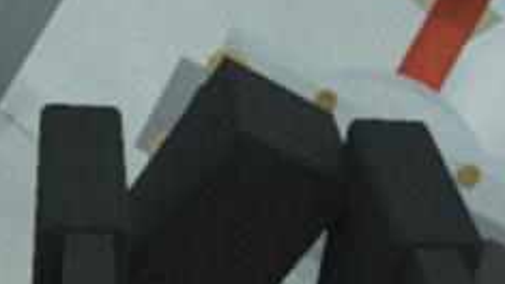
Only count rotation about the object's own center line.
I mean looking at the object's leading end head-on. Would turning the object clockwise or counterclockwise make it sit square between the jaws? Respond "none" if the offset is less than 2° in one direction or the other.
Clockwise
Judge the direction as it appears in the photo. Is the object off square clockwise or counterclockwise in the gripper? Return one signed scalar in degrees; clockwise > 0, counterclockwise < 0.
27.0
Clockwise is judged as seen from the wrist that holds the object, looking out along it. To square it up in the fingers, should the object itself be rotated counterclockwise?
Yes
